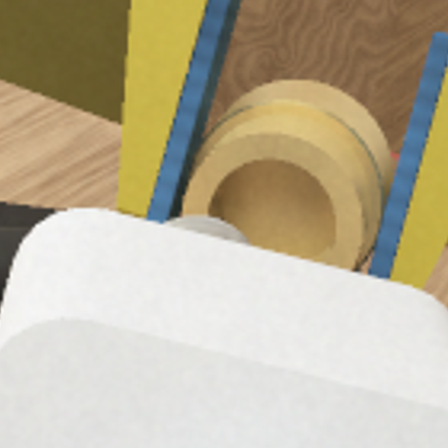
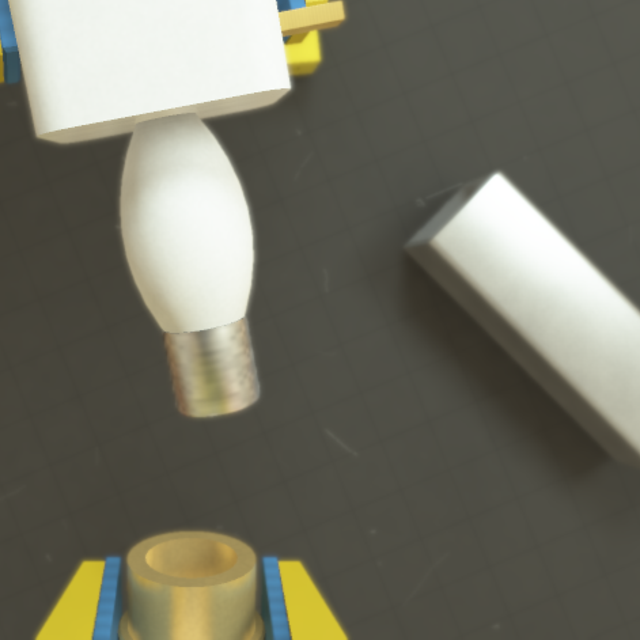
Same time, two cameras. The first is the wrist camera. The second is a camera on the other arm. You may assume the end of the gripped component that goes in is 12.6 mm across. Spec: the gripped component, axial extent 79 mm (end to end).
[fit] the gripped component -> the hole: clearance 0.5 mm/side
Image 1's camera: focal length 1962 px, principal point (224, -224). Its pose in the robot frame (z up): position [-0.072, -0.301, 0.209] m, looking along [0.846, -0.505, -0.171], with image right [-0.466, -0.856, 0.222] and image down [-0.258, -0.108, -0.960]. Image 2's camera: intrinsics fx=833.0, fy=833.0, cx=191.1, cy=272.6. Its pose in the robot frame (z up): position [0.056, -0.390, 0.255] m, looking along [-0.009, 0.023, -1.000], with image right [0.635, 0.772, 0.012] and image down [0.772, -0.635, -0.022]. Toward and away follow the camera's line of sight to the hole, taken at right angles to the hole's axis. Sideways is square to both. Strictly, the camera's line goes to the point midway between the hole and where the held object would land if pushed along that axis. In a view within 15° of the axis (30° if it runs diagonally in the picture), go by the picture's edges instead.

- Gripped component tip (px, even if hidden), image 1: (195, 279)
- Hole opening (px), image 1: (271, 223)
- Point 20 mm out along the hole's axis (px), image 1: (243, 275)
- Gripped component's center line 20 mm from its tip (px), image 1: (198, 352)
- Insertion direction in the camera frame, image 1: [0.16, -0.02, 0.99]
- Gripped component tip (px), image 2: (218, 403)
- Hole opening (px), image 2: (191, 557)
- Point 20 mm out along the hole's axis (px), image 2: (191, 425)
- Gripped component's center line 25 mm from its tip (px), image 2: (187, 236)
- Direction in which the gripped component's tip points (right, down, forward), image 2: [0.18, 0.98, 0.12]
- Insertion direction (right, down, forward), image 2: [0.00, 1.00, 0.09]
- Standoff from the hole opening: 23.1 mm
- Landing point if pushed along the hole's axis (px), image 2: (218, 554)
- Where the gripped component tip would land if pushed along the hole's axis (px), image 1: (232, 219)
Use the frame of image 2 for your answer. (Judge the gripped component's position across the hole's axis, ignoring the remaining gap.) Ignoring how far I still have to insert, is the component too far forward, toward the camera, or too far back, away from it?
It's too far back.
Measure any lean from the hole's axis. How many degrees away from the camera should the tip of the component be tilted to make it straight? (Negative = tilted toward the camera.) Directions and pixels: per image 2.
-2°
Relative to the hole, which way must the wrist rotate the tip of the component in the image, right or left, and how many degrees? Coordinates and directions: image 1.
Right, 10 degrees
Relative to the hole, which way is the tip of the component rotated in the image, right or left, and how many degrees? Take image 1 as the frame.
Left, 10 degrees
